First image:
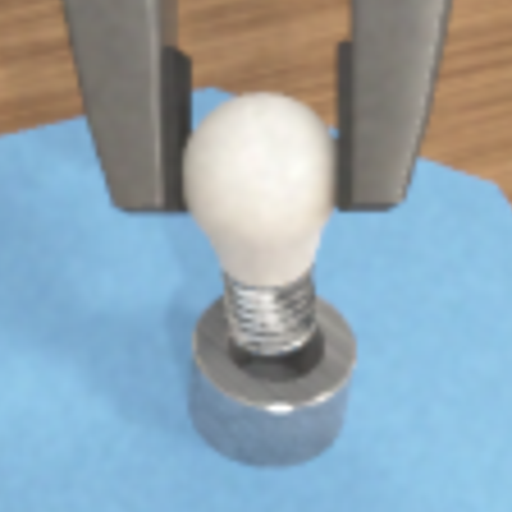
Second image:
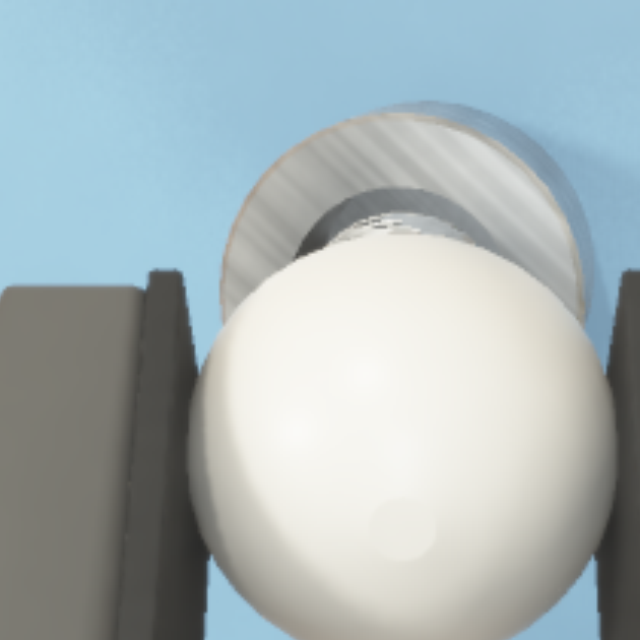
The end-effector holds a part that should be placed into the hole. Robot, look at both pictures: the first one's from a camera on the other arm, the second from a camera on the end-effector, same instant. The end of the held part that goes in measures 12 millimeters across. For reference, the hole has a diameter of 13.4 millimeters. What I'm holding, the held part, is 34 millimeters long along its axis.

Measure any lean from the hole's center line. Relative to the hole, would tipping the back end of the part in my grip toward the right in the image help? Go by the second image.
No
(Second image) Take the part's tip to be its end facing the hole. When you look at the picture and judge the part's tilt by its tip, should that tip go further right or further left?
The tip should go further right.
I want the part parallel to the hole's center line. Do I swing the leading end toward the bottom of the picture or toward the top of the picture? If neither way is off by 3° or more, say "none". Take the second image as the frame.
down
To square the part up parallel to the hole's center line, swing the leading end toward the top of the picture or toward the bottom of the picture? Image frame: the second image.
down
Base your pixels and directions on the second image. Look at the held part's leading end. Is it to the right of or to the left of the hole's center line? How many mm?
right, 0.7 mm
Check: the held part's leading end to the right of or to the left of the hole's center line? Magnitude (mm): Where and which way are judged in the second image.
right, 0.7 mm
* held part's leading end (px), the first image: [271, 325]
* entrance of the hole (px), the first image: [274, 342]
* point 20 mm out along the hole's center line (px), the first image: [288, 237]
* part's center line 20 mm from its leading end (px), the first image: [263, 205]
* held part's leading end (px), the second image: [402, 309]
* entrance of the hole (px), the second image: [398, 300]
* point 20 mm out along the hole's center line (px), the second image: [340, 363]
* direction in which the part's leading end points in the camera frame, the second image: [0.00, -0.34, 0.94]
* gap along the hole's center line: 3.5 mm
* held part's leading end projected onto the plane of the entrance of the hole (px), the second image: [410, 300]
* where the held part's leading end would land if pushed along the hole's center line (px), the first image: [269, 342]
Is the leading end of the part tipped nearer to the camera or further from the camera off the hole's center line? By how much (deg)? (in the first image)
nearer, 5°
